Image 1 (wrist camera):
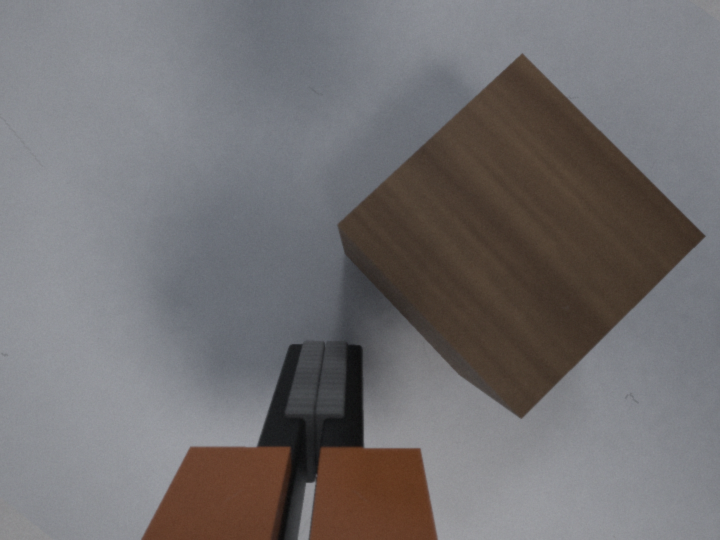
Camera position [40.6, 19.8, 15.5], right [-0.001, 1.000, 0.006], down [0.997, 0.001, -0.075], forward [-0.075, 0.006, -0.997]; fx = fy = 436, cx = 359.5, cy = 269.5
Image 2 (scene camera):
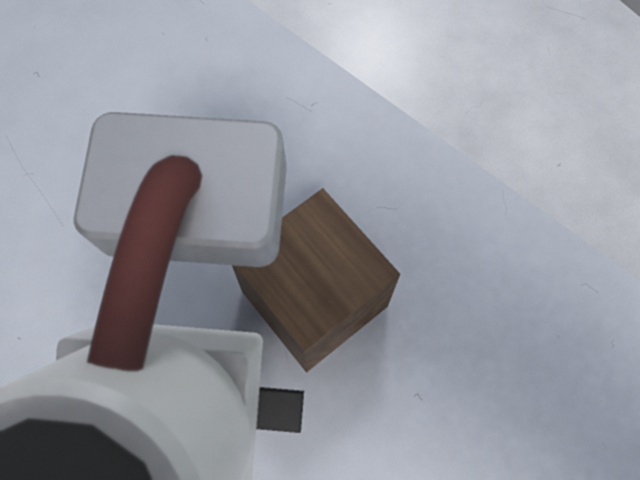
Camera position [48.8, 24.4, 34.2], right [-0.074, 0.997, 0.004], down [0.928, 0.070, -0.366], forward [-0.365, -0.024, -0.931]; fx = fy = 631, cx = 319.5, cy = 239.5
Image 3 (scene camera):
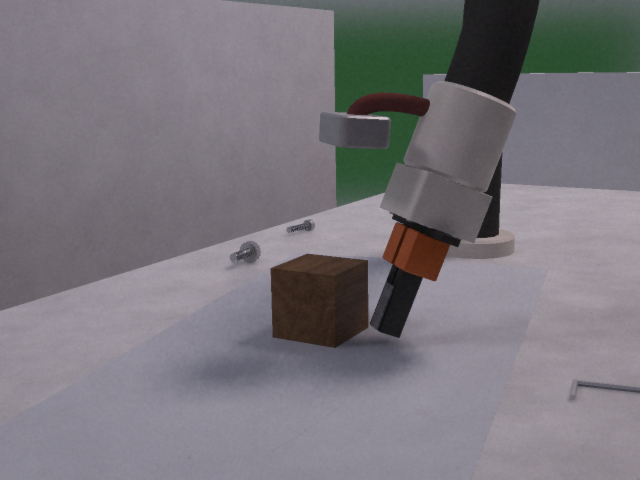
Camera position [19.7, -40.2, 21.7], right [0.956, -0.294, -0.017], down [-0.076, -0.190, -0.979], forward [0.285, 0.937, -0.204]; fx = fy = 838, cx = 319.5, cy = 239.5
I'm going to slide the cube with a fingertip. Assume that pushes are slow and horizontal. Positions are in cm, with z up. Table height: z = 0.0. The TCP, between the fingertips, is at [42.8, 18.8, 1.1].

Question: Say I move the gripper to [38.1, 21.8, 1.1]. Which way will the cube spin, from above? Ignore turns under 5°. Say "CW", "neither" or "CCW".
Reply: CW
